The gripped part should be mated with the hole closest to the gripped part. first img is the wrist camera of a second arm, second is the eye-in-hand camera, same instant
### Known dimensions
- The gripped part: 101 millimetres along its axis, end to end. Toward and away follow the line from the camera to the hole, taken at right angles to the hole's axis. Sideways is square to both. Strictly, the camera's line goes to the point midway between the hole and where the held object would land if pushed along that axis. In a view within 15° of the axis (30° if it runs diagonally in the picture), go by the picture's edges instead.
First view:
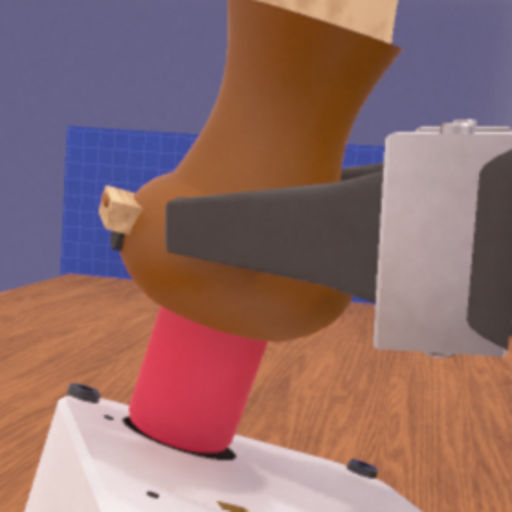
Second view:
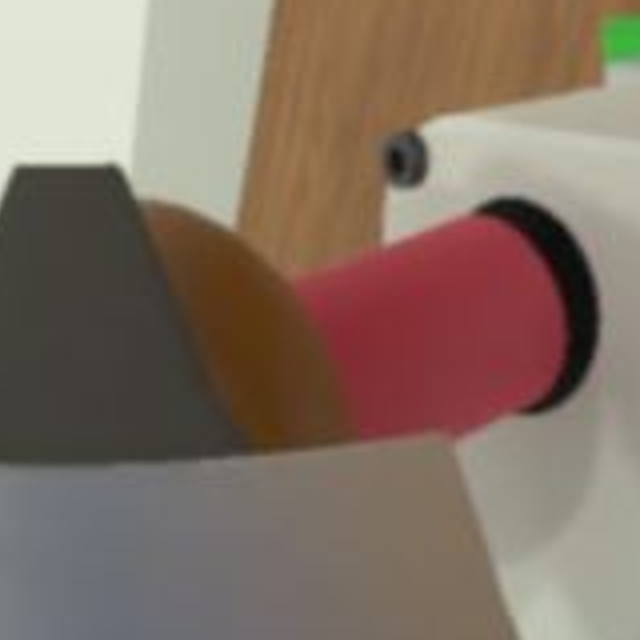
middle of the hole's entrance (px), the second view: (513, 307)
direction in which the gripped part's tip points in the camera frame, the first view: [-0.29, 0.89, 0.36]
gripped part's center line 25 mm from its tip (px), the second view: (267, 403)
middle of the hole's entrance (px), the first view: (179, 437)
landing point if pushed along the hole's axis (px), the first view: (176, 436)
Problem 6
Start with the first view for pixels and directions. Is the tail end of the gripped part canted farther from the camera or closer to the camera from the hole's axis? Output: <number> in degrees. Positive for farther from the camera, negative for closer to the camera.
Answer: -10
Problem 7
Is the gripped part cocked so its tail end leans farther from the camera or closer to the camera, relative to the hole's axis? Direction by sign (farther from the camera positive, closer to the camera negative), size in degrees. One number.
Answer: -10
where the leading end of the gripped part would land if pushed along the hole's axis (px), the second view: (510, 304)
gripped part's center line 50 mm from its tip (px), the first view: (265, 170)
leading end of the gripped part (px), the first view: (179, 427)
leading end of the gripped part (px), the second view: (496, 308)
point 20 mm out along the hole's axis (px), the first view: (212, 338)
